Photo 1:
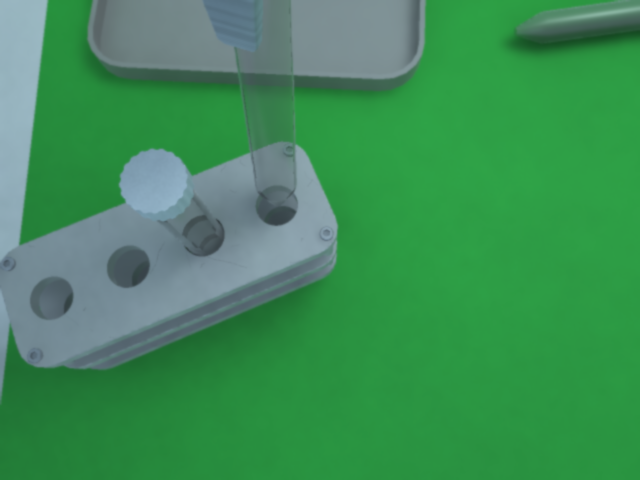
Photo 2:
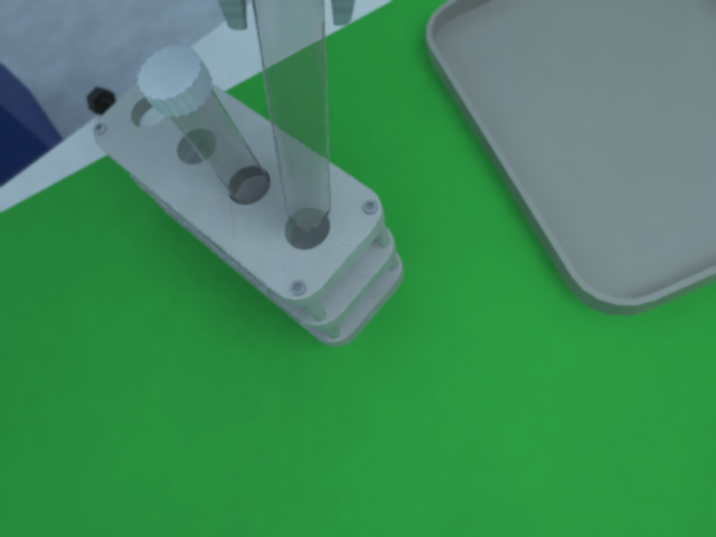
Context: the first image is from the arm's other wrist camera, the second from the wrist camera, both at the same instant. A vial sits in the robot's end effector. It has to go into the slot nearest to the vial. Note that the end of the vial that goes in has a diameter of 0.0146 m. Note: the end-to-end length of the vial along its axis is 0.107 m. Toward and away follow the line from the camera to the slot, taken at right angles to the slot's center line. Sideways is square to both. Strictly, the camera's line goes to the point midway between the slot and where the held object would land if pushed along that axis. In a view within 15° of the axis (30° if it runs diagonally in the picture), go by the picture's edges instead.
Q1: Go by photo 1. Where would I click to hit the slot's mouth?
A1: (276, 205)

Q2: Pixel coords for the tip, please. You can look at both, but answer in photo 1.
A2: (277, 202)

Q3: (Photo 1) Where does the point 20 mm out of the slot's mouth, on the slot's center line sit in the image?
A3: (271, 187)

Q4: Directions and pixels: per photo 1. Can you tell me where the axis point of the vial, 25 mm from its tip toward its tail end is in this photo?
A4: (274, 163)

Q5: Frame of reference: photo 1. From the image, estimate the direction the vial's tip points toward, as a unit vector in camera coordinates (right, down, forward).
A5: [-0.02, 0.45, 0.89]

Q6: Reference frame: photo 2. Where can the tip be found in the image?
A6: (309, 227)

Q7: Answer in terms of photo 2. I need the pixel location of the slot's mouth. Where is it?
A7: (307, 228)

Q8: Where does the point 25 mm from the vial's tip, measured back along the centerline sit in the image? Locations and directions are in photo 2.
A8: (305, 183)

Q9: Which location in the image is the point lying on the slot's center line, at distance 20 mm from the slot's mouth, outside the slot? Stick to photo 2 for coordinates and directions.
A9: (289, 198)

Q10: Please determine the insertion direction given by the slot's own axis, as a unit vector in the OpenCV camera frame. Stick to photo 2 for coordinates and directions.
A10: [0.20, 0.39, 0.90]

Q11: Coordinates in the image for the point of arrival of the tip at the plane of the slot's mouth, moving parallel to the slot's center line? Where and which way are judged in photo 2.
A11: (310, 227)

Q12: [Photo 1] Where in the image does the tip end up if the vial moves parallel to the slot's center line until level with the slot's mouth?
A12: (277, 202)

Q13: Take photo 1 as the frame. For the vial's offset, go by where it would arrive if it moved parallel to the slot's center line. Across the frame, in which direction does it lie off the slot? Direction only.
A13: right

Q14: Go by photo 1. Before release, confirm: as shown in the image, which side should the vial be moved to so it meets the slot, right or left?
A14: Left

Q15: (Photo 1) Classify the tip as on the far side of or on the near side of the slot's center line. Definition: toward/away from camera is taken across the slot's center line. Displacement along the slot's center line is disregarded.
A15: far side

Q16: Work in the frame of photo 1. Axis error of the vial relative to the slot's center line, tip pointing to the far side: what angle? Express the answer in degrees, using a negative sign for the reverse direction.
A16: -12

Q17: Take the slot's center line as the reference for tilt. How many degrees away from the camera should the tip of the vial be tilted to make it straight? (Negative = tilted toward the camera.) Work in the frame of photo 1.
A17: 12°

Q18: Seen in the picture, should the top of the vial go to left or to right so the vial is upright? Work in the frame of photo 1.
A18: left

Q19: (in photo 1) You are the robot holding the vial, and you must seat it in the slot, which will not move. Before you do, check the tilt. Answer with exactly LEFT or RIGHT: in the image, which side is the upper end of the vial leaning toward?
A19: RIGHT
